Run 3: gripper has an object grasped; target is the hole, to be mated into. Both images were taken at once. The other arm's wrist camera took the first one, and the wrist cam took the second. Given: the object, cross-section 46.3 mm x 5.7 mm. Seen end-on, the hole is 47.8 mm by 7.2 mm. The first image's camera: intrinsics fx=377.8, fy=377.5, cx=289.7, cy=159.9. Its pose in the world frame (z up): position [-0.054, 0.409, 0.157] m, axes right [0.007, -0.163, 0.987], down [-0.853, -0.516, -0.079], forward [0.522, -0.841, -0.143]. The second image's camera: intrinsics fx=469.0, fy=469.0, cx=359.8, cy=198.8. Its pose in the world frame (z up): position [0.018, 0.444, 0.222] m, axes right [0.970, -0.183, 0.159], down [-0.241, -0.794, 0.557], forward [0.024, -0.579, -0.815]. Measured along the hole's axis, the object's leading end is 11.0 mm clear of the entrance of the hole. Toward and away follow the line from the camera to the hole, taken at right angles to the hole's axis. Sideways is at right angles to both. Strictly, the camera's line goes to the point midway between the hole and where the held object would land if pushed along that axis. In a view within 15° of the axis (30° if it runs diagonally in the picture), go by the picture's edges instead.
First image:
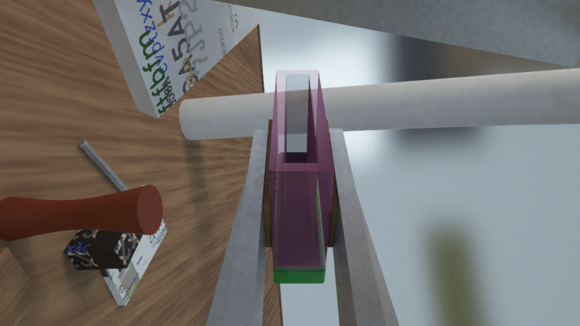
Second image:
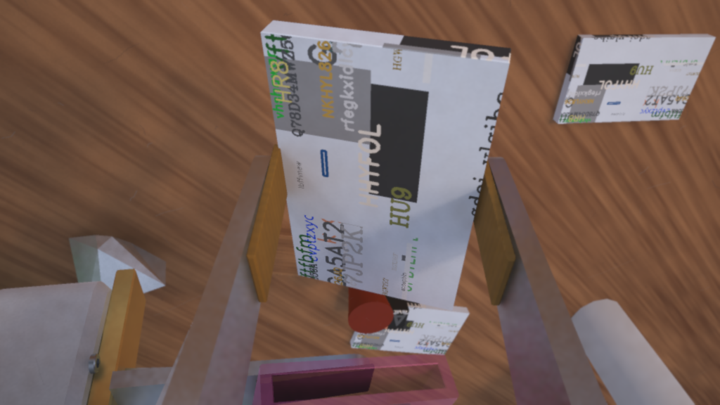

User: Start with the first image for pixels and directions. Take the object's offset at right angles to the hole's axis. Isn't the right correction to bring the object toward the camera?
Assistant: Yes
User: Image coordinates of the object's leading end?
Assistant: (207, 60)
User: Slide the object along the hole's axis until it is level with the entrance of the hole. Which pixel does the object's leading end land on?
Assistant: (212, 99)
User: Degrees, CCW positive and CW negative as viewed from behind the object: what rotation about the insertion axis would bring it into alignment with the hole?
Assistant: 27°
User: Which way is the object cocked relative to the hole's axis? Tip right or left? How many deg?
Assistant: right, 2°
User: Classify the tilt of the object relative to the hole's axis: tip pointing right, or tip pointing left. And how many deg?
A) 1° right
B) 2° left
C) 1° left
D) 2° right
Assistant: D
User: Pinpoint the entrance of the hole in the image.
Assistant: (299, 109)
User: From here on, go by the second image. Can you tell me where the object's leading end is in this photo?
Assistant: (375, 285)
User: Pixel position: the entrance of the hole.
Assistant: (362, 381)
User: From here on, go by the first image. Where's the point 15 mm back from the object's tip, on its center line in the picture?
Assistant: (196, 5)
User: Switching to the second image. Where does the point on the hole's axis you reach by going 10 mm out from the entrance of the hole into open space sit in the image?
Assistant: (371, 362)
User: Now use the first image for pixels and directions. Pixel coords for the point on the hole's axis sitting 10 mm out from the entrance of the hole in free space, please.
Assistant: (299, 73)
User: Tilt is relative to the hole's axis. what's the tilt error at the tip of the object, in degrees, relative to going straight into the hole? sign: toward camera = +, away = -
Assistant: -14°
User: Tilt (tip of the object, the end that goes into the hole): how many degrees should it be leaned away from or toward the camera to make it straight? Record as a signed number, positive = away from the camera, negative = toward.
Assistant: -14°
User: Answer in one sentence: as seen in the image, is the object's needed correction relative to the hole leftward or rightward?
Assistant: Its needed correction is rightward.
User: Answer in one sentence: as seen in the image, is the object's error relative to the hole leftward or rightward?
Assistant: Its error is leftward.
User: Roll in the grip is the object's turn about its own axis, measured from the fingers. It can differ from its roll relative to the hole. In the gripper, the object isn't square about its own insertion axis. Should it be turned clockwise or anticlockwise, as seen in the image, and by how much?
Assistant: anticlockwise, 15°
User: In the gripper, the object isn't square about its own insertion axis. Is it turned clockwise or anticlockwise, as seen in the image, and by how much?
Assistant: clockwise, 15°
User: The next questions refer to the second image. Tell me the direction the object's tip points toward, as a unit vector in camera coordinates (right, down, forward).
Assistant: [0.00, 0.73, 0.69]
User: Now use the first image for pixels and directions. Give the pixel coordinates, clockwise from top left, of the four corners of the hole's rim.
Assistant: (286, 73), (309, 73), (318, 162), (284, 162)
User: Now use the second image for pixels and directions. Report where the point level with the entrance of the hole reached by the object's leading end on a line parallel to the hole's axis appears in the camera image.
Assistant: (365, 306)
